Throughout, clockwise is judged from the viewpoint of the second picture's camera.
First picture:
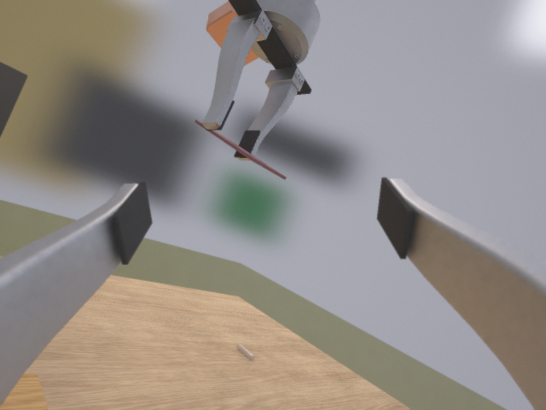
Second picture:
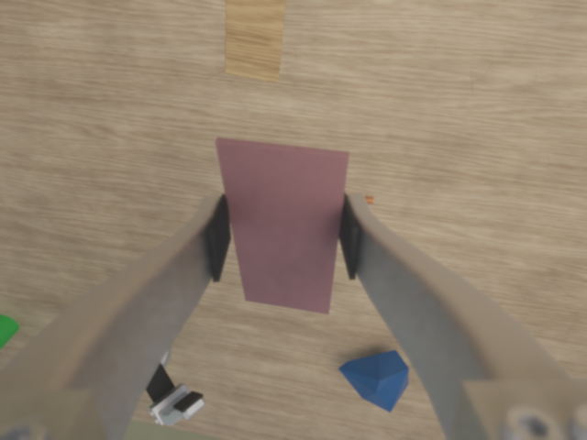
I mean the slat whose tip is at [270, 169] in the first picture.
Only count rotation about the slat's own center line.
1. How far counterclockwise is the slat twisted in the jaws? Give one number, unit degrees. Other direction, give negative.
-11.6
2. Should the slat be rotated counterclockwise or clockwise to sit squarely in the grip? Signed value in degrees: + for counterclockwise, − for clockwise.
11.6
